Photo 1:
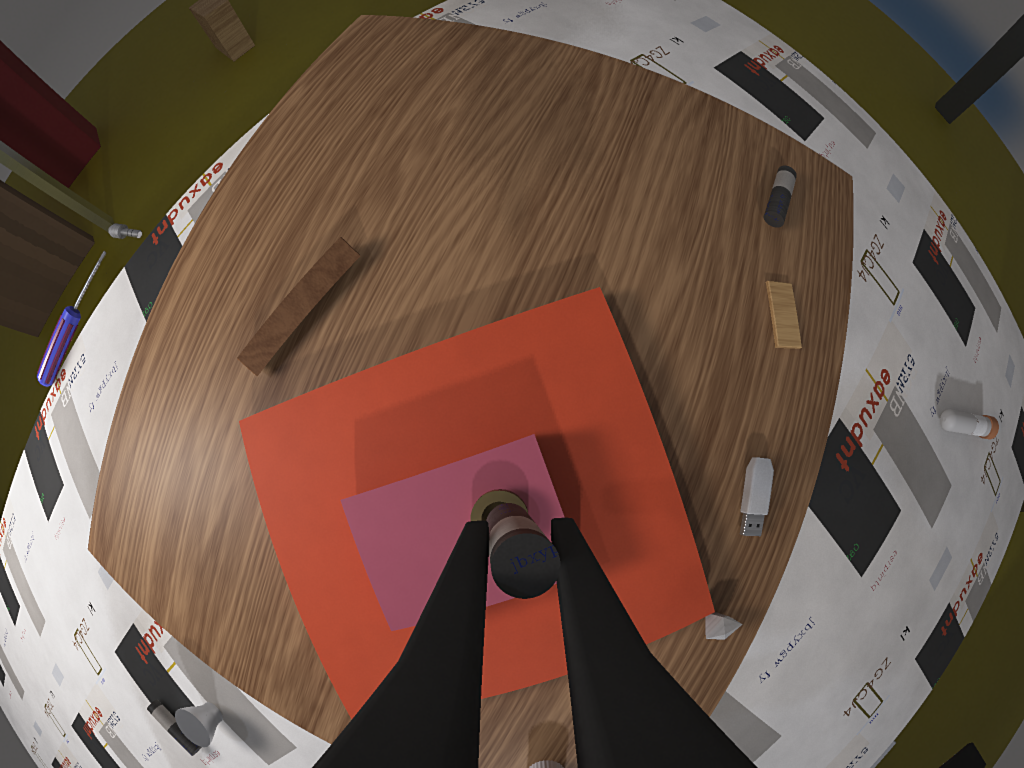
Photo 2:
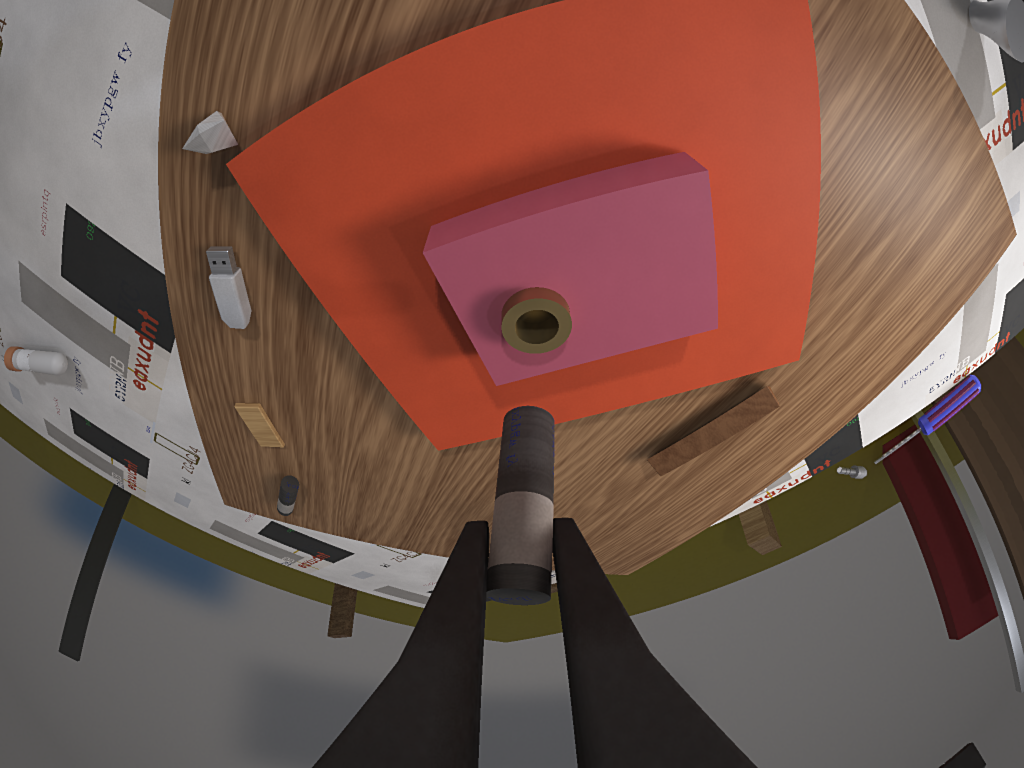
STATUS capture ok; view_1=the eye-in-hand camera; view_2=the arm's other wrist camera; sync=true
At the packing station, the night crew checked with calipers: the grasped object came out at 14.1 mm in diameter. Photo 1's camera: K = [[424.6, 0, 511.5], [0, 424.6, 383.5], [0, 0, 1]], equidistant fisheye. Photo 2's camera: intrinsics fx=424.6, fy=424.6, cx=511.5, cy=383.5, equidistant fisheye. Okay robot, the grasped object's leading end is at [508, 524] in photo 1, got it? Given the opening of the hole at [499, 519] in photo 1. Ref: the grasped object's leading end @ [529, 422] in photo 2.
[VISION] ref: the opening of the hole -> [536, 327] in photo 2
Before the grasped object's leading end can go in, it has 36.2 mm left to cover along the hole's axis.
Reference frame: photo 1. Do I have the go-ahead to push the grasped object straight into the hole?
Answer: No. Swing the grasped object's back end 5° to the left, pivoting on its tip. Shift the grasped object 4 mm to the left and 4 mm toward the bottom of the picture. Then guide it straight in.
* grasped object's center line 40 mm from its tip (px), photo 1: [521, 556]
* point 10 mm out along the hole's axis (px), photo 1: [498, 523]
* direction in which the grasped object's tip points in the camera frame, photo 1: [-0.08, 0.15, 0.99]
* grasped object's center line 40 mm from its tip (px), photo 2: [520, 561]
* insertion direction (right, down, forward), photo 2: [-0.02, -0.72, 0.69]
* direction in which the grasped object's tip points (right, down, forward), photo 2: [0.07, -0.72, 0.69]
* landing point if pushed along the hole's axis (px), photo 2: [523, 337]
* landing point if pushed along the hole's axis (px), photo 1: [510, 509]
